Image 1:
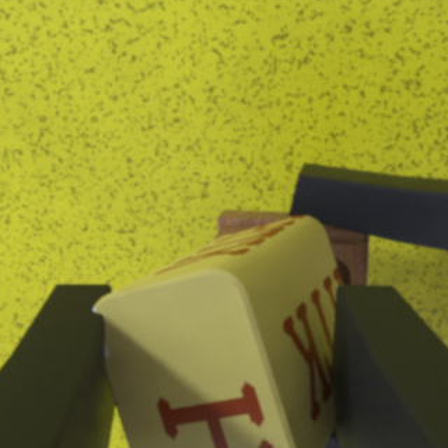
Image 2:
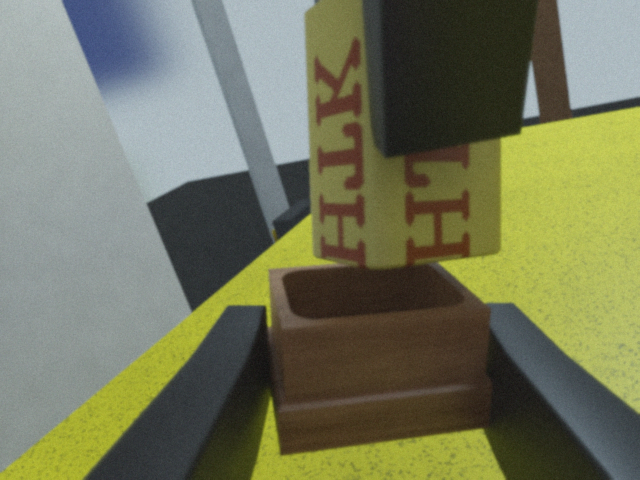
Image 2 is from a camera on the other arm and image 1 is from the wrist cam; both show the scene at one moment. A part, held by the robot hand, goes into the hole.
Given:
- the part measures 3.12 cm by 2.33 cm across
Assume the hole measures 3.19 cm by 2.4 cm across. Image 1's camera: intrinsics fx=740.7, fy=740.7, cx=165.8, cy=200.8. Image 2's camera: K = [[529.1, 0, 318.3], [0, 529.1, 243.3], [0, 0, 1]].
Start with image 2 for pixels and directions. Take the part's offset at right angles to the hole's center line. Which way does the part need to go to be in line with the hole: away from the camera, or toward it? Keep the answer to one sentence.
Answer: It needs to go toward the camera.
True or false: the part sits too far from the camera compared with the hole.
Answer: True
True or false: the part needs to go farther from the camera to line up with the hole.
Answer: False
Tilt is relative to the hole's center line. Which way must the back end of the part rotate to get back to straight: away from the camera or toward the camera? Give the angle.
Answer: Toward the camera, 12°
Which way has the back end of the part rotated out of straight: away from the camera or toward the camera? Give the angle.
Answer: Away from the camera, 12°
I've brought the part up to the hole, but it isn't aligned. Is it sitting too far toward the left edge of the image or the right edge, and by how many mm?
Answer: The right edge, 7 mm
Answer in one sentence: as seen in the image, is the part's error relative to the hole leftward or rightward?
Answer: Its error is rightward.
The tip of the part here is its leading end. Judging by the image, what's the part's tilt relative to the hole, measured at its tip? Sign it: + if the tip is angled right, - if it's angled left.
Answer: 2°
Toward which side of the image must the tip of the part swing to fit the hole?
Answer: Left
